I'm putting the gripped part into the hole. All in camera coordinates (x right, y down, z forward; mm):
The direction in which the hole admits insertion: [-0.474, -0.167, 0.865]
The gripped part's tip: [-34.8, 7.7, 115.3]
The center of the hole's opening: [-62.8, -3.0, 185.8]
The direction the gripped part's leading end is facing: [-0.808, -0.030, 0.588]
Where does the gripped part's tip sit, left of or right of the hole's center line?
Left
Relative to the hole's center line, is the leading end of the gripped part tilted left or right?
Left
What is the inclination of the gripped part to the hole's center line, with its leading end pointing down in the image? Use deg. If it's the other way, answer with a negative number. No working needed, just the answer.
+5
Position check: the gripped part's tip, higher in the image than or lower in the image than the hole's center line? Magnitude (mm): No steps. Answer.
3 mm higher
